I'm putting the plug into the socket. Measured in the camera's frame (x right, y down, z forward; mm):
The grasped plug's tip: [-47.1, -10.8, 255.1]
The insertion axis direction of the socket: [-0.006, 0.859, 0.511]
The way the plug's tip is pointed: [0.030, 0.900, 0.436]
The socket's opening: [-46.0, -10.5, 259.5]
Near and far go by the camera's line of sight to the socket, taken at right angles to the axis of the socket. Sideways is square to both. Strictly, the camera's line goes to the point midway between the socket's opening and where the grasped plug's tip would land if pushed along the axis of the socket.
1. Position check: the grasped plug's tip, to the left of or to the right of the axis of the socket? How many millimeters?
left, 1.7 mm

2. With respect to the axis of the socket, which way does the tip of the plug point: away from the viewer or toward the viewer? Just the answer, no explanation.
toward

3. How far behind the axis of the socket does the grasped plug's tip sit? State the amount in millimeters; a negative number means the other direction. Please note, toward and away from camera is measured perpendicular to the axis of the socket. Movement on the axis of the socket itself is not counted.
-3.3

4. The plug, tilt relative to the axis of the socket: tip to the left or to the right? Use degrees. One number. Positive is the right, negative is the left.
1
